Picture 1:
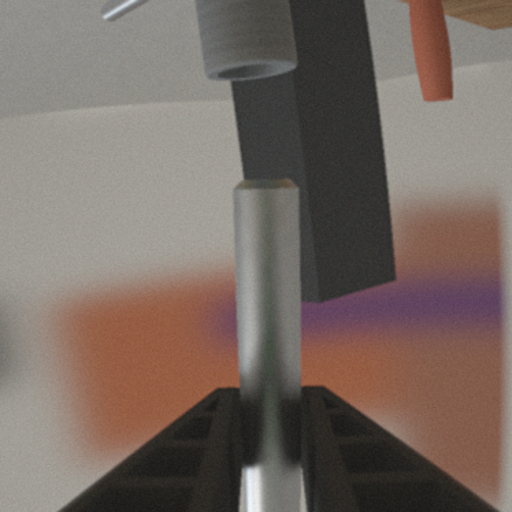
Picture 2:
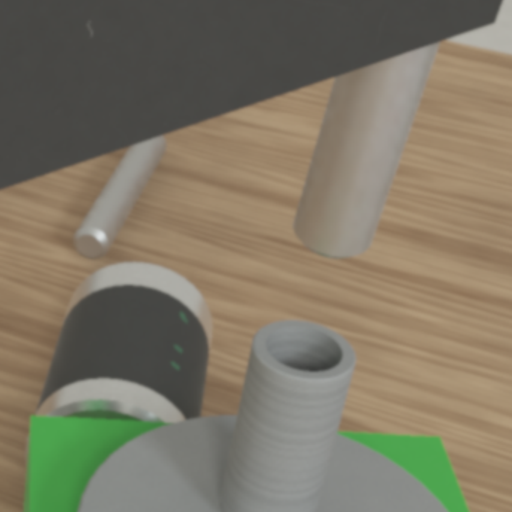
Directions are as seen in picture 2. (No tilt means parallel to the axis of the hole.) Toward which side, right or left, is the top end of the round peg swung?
right
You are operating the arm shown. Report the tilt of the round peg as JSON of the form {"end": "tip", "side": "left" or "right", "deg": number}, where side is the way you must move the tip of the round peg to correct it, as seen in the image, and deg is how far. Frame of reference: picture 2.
{"end": "tip", "side": "right", "deg": 3}
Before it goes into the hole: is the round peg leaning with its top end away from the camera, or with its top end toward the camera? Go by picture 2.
toward
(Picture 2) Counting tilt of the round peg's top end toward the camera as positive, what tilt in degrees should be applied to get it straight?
-5°
